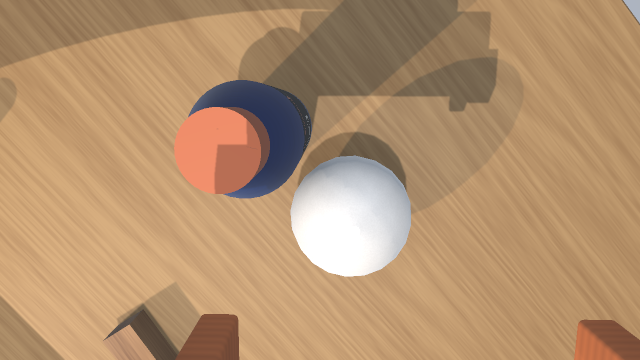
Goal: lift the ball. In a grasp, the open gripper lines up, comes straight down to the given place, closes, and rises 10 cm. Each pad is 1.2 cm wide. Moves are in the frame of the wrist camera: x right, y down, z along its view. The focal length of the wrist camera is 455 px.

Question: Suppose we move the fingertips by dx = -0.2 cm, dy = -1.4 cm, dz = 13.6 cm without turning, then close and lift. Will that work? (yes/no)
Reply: no

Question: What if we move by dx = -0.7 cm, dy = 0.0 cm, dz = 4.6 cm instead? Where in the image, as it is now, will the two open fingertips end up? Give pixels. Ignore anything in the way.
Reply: (243, 293) and (475, 297)

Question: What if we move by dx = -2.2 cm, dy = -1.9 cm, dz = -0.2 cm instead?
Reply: (140, 261) and (481, 266)
